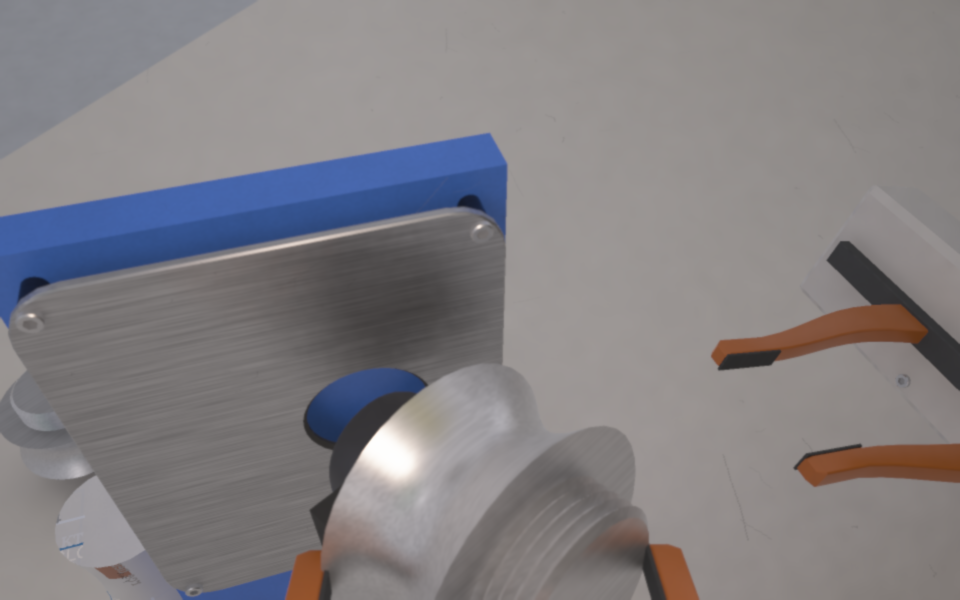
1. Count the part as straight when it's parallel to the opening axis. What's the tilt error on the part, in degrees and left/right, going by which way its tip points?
29° left
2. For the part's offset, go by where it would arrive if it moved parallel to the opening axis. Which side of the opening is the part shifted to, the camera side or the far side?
The camera side, 6.4 mm.
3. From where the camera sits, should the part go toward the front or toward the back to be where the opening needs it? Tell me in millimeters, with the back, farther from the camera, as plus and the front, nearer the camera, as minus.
+6.4 mm
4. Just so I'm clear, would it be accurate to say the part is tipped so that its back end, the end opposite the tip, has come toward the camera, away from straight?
Yes
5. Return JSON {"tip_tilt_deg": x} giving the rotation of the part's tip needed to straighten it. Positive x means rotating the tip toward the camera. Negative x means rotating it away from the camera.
{"tip_tilt_deg": 9}
